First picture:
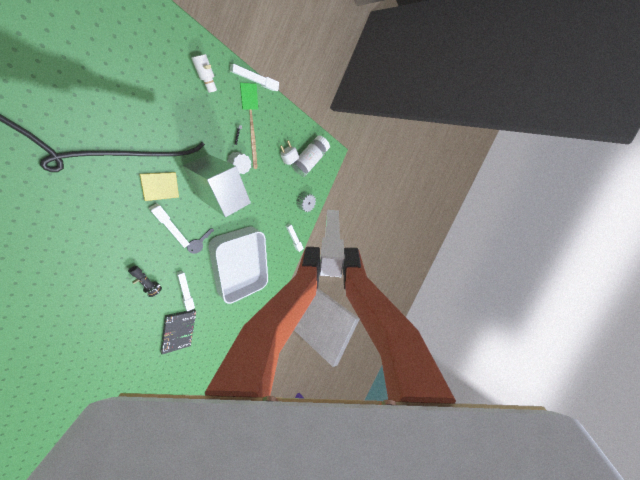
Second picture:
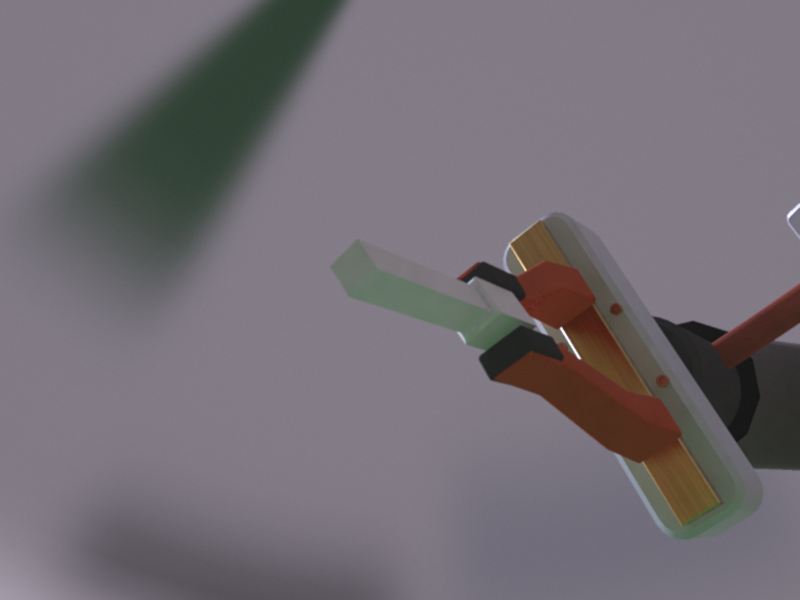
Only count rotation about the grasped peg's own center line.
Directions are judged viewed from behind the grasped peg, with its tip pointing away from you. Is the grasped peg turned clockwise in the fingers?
yes
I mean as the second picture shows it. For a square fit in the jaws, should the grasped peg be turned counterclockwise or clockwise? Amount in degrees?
6° clockwise
